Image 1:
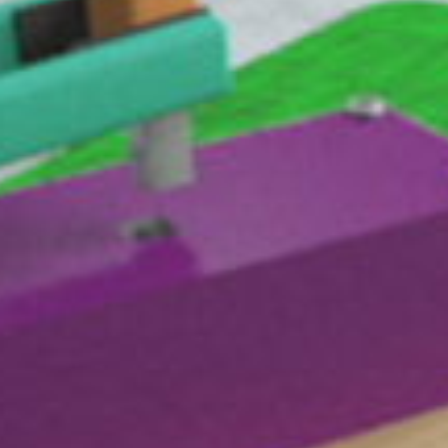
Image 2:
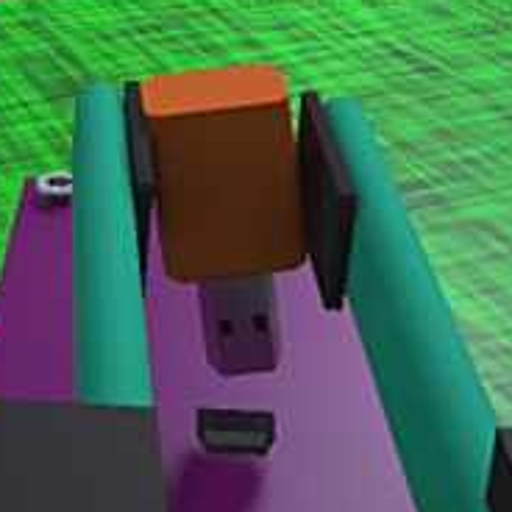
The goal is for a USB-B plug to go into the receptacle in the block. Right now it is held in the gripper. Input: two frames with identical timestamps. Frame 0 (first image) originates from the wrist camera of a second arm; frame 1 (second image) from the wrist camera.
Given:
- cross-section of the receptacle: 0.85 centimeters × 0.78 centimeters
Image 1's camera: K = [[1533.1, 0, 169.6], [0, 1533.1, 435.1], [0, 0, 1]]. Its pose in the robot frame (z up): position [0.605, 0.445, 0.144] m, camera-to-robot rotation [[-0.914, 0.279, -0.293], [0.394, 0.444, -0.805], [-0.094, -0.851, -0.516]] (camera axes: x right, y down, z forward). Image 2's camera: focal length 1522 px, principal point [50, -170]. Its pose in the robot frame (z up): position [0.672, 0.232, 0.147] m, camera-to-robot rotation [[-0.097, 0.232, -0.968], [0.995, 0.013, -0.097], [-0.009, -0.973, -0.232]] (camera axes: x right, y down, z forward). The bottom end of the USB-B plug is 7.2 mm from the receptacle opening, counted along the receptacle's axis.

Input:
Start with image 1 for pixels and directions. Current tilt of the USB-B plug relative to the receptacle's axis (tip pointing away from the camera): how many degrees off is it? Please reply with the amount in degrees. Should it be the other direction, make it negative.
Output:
-7.9

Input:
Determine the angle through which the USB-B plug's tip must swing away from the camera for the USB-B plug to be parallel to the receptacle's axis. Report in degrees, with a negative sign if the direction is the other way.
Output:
7.9
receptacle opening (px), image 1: [148, 228]
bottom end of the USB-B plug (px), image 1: [160, 183]
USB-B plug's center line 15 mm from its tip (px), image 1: [150, 85]
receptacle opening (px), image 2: [235, 431]
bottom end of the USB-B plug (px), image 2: [244, 357]
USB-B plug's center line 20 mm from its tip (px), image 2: [223, 180]
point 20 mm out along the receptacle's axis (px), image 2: [239, 259]
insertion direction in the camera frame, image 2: [0.01, 0.97, 0.23]
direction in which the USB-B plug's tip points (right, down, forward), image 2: [0.13, 0.98, 0.16]
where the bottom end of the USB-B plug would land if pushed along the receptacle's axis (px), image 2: [243, 417]
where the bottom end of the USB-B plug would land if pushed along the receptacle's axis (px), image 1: [164, 227]

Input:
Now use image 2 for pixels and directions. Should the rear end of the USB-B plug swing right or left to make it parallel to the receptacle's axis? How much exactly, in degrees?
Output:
7.4 degrees right

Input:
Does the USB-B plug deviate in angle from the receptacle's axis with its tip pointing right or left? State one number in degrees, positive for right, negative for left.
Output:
7.4
